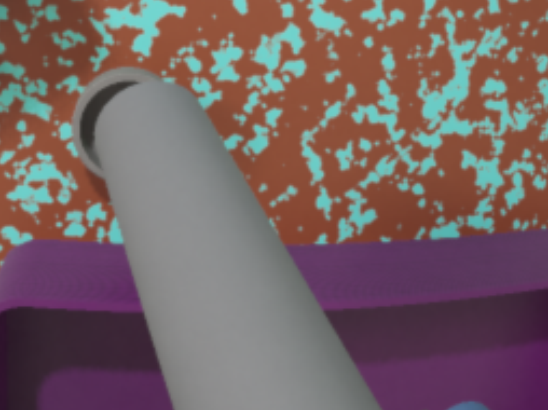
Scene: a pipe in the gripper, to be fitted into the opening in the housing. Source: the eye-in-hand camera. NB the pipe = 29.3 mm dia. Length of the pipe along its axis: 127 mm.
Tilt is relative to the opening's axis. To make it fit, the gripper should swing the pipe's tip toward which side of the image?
Right

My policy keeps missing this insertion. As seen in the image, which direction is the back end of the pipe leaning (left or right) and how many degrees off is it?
Right, 9 degrees

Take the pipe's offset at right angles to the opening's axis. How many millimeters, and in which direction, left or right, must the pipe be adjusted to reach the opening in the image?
5 mm, left

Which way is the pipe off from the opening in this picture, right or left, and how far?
Right, 5 mm

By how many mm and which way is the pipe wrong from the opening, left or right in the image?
5 mm right

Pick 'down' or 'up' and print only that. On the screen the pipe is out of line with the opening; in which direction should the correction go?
down

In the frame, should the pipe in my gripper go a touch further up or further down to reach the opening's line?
down

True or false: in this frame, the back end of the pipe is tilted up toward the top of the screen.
False

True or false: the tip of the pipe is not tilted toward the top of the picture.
False
